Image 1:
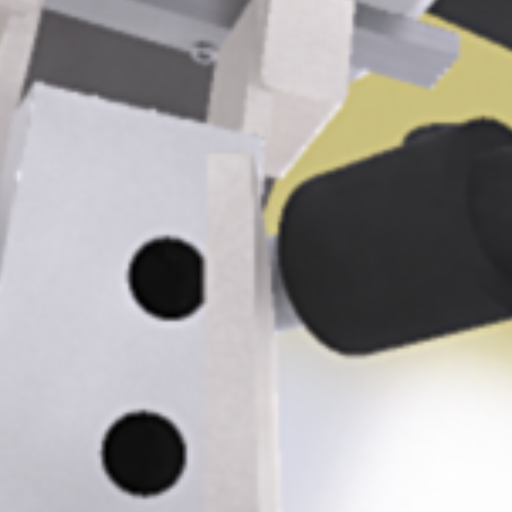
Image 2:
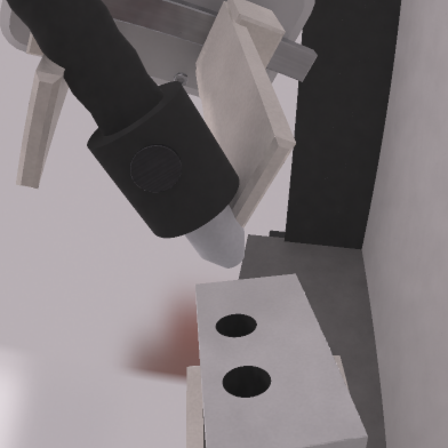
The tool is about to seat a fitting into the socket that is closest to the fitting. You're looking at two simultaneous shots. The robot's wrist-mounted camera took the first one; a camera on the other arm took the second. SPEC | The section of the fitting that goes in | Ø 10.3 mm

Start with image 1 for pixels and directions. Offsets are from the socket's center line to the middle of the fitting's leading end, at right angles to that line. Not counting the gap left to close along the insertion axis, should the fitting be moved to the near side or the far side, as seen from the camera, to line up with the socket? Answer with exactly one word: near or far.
far
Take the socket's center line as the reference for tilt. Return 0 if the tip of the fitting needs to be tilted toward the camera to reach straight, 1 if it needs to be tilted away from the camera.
1
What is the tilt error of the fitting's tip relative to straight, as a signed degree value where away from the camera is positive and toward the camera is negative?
-27°
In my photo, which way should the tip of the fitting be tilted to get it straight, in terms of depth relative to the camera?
Away from the camera
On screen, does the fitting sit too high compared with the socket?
No
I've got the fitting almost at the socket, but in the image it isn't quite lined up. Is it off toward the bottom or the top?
bottom
